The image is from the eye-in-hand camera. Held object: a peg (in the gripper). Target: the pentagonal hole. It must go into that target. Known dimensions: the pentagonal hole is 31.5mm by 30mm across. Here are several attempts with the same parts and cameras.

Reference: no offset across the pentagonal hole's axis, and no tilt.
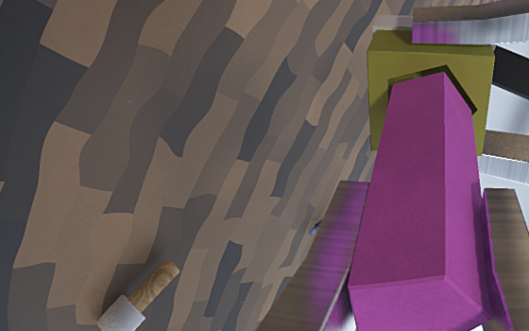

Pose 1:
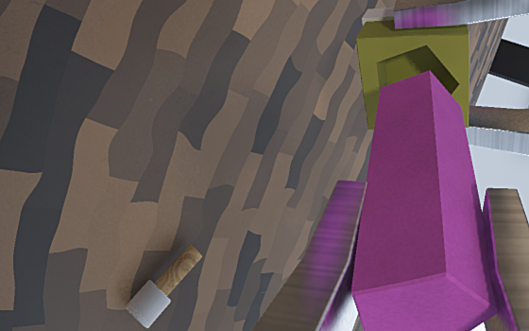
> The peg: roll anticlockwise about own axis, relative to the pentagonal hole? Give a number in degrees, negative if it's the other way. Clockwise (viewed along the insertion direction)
-0.5
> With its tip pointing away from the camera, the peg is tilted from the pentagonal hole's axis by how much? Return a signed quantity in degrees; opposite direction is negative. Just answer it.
0.5
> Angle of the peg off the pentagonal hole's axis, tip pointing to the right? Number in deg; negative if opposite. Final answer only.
-3.5
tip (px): (417, 107)
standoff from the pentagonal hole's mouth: 17 mm

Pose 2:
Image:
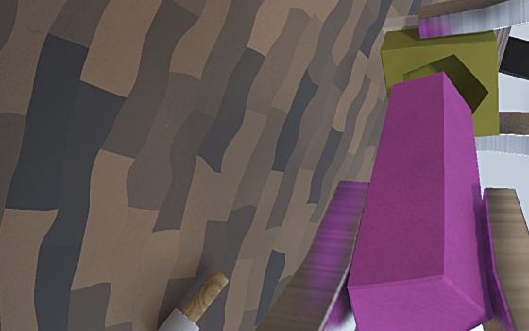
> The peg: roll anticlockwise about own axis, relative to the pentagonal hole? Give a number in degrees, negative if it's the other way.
-7.4
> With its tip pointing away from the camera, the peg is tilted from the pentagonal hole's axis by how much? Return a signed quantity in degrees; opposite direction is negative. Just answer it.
0.0
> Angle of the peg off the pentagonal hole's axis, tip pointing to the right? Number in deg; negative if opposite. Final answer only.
0.6
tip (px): (428, 107)
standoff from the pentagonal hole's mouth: 12 mm

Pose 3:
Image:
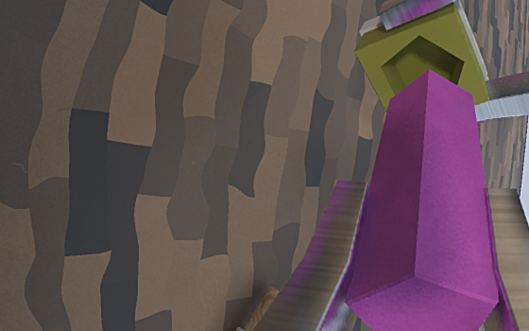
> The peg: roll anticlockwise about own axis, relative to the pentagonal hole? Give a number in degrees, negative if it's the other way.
-0.2
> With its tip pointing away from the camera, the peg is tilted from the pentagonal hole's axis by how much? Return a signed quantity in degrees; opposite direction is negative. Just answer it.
0.0
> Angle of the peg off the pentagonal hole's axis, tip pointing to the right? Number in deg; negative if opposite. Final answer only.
0.0
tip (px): (432, 107)
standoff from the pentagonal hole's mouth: 21 mm

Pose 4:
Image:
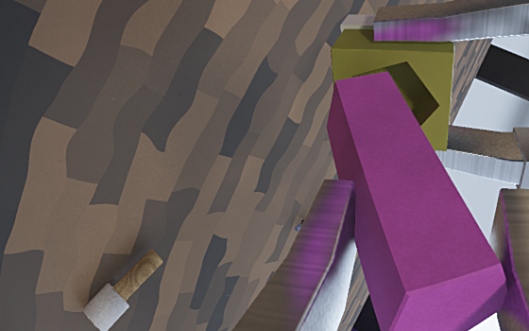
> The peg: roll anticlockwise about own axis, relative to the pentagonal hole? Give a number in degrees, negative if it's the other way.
-14.9
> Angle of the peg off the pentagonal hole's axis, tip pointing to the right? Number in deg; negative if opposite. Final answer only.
-20.6
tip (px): (364, 106)
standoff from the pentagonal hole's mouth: 7 mm

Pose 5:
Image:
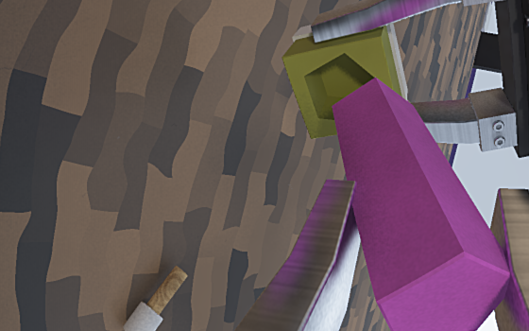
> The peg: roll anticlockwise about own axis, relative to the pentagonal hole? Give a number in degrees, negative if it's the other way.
0.0
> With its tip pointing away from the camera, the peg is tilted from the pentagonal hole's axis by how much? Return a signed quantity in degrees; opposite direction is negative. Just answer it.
7.4
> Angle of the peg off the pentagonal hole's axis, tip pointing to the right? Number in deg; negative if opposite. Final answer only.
-13.8
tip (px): (372, 116)
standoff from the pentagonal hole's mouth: 25 mm

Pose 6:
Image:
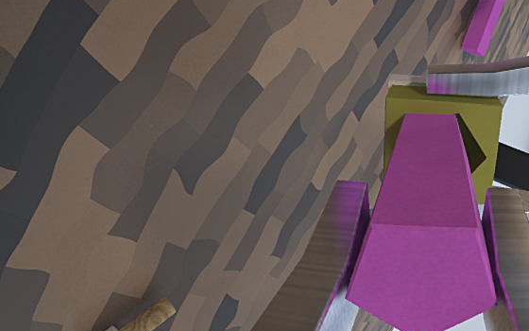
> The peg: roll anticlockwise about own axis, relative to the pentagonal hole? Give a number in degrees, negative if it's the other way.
-16.0
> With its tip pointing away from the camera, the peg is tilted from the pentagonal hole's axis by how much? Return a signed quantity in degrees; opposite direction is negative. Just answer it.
3.1
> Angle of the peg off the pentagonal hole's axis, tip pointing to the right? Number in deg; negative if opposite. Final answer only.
0.0
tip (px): (429, 145)
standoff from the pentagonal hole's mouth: 1 mm

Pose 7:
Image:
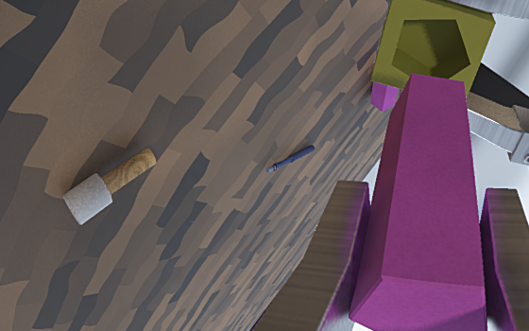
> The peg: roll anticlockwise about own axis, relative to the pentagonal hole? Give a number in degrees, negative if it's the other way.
-10.1
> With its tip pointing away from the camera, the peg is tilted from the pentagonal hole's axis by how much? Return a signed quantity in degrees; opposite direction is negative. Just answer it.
0.0
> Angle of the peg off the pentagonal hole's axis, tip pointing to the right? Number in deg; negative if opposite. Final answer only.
0.0
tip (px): (432, 107)
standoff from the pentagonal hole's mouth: 30 mm
